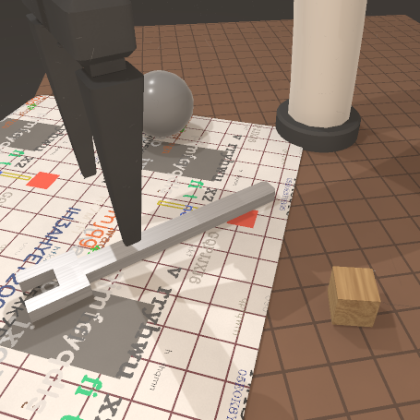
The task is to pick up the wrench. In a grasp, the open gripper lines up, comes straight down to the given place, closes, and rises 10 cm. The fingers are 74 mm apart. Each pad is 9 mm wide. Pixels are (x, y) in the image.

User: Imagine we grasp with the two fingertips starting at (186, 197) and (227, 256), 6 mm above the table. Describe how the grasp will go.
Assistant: It's held firmly, and lifts cleanly.
